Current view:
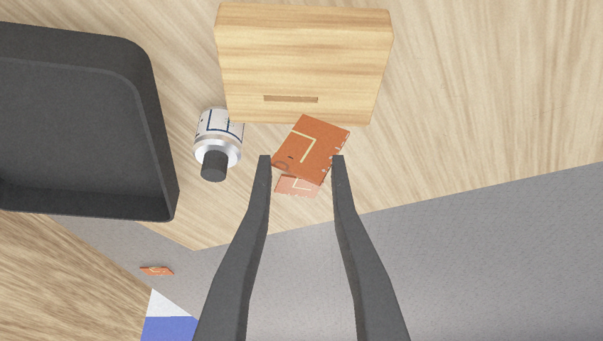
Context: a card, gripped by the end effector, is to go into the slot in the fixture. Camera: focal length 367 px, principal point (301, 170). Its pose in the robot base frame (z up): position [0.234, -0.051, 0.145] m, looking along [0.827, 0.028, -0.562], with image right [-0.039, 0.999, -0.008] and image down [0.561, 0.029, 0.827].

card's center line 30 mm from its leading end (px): (295, 170)
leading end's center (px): (326, 123)

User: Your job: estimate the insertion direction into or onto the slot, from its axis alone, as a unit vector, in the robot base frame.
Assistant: [0.00, 0.00, -1.00]

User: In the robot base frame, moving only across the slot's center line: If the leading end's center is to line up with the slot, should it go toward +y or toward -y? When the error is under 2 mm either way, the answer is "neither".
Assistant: -y
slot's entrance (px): (290, 99)
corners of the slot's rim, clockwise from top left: (263, 95), (318, 97), (317, 103), (264, 101)
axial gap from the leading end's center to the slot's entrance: 14.7 mm
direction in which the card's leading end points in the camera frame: [0.46, -0.72, 0.52]

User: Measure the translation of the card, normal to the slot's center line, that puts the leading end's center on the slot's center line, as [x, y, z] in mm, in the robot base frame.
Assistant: [0.0, -16.6, 0.0]
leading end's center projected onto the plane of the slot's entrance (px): (325, 100)
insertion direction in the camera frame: [0.01, -0.83, 0.56]
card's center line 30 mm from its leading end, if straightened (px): (328, 178)

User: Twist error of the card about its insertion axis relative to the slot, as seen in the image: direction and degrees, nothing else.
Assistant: counterclockwise 2°
